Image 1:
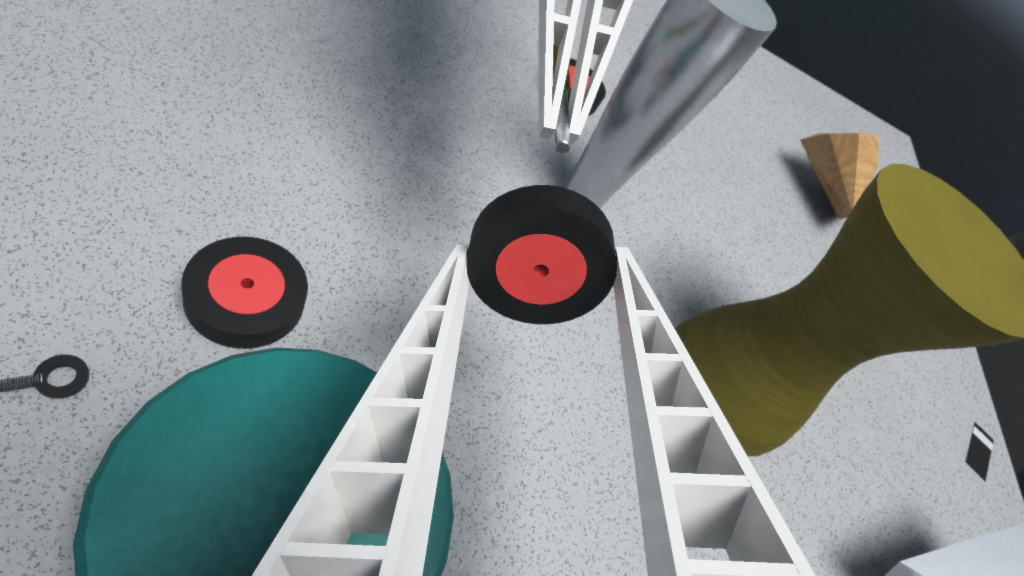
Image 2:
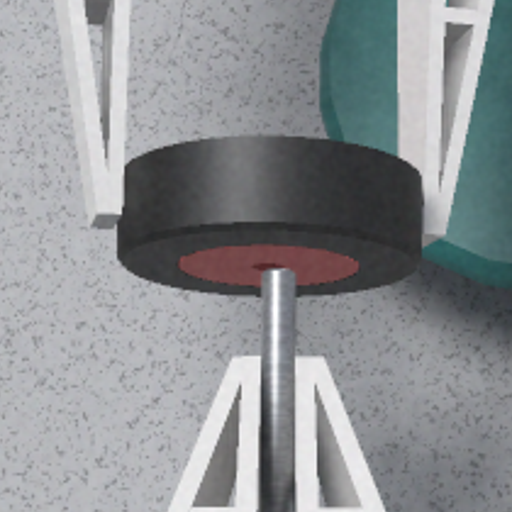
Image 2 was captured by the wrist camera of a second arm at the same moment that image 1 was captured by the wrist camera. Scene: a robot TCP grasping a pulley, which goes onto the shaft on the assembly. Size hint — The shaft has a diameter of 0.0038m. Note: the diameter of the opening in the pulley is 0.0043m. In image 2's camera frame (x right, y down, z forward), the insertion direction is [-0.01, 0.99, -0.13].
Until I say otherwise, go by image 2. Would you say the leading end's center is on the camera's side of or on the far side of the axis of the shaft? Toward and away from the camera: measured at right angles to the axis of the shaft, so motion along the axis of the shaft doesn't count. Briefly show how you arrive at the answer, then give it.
Image 2: leading end at (268, 267), shaft at (278, 271)
Image 1: leading end at (541, 245), shaft at (562, 147)
Let g be the gap along the axis, d the offset away from image 2's camera, and s the offset to the right in image 2
s ≈ -1.2 mm
In image 2 it looks 0.6 mm out along the axis: 0.97 g - 0.23 d = 0.6
In image 1 it looks 25.9 mm out along the axis: 0.47 g + 0.85 d - 0.25 s = 25.9
Solving: g = 6.9 mm, d = 26.3 mm
=> far side
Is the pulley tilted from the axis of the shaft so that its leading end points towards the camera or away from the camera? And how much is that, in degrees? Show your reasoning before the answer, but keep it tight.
Leading end at (268, 267)
10 mm back along its center line: (270, 191)
If it were straight, that would be at (269, 191)
The difference has a component of 0.1 px towards the camera
At about 2.16 px/mm, that's 0.1 / 2.16 = 0.0 mm
Its back end leans asin(0.0 / 10) = 0° that way
=> 0 degrees
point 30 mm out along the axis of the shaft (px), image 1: (564, 214)
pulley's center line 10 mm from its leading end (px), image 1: (541, 268)
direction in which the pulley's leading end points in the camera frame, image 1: [0.06, -0.66, 0.75]
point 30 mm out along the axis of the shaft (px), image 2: (281, 11)
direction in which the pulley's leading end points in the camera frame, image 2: [-0.02, 0.99, -0.13]
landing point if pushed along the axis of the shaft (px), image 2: (268, 318)
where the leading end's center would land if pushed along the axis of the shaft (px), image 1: (542, 231)
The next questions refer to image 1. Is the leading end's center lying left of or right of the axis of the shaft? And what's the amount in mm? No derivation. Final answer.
5.5 mm left
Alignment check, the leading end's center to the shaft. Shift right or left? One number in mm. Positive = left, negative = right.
-5.5
